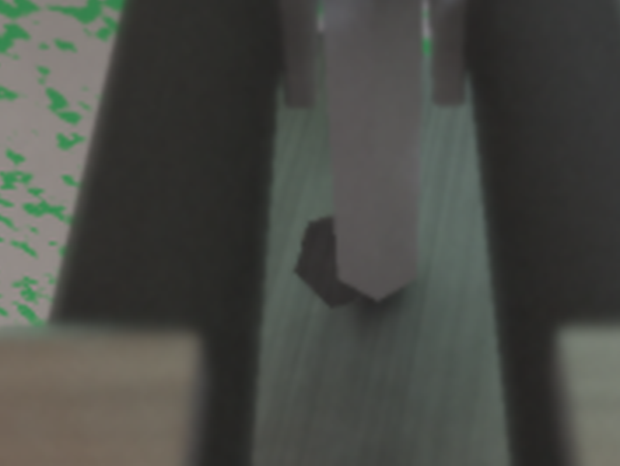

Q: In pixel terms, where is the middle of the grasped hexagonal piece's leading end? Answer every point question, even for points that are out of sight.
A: (377, 256)

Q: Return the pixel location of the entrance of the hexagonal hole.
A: (344, 256)

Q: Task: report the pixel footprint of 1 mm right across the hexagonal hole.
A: 8.6

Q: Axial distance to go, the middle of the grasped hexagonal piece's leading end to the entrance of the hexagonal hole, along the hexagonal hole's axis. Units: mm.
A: 2.4 mm

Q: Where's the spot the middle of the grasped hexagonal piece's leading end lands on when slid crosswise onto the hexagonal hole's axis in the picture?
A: (344, 246)

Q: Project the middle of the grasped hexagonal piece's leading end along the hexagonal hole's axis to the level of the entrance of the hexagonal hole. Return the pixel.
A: (376, 266)

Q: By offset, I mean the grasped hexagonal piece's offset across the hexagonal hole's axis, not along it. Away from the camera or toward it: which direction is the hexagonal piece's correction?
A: Away from the camera.

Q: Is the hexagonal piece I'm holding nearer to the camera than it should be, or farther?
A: It's nearer than it should be.

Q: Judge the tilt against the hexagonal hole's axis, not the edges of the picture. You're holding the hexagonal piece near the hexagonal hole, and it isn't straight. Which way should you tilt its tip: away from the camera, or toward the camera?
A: away

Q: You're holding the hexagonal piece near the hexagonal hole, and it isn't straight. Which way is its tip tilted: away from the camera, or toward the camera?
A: toward

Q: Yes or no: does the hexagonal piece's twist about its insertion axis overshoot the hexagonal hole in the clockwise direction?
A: No
